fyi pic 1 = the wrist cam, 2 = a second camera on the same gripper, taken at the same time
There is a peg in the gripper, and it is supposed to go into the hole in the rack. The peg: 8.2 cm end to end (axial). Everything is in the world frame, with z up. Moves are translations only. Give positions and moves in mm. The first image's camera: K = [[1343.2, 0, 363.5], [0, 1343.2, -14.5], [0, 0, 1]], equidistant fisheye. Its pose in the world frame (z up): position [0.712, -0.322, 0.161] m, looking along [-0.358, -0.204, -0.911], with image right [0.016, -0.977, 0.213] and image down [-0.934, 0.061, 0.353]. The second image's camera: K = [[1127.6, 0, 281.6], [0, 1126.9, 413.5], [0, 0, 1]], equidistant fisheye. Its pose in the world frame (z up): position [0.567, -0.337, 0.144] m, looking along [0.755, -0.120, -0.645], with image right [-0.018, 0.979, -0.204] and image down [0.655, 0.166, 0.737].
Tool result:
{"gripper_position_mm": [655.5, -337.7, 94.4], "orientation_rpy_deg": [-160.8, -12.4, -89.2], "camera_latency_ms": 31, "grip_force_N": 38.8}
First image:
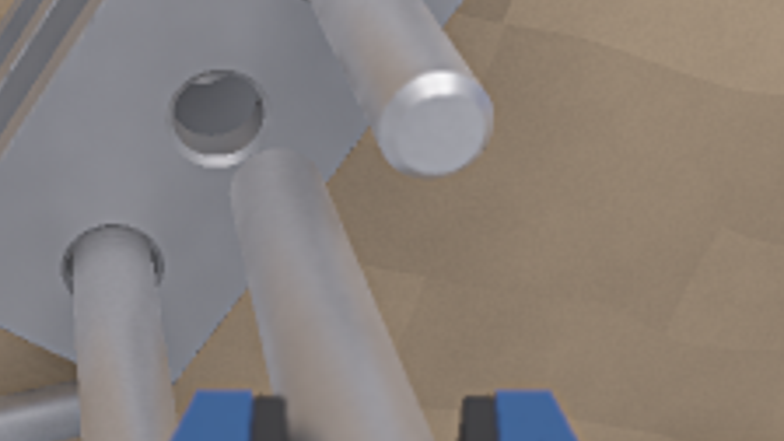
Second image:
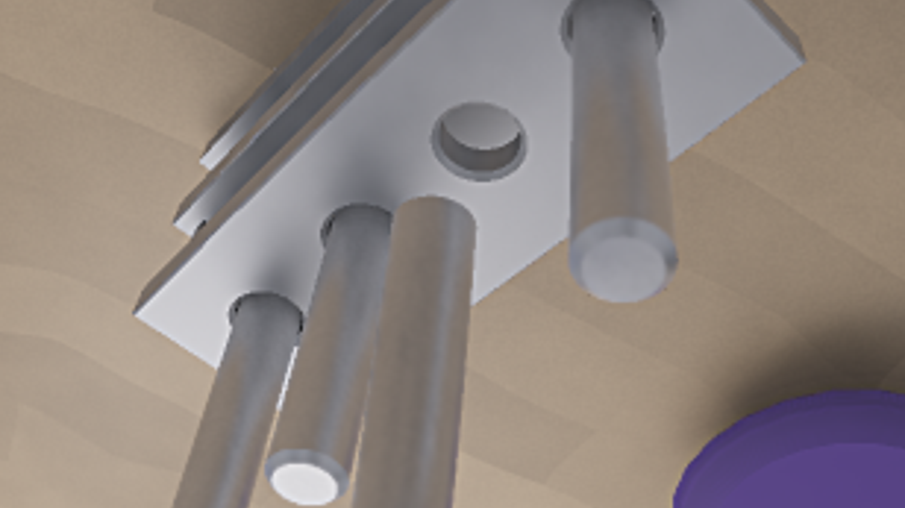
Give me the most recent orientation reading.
[-160.8, -12.4, -89.2]
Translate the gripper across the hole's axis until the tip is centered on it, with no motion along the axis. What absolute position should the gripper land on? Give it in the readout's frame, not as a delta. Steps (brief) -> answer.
Now at [655.5, -337.7, 94.4]
Move by [0.1, 3.8, 0.0]
x: 655.5 + 0.1 = 655.6
y: -337.7 + 3.8 = -333.9
z: 94.4 + 0.0 = 94.4
Answer: [655.6, -333.9, 94.4]
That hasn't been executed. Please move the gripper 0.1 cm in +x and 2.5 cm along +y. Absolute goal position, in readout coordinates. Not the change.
[656.5, -312.7, 94.4]
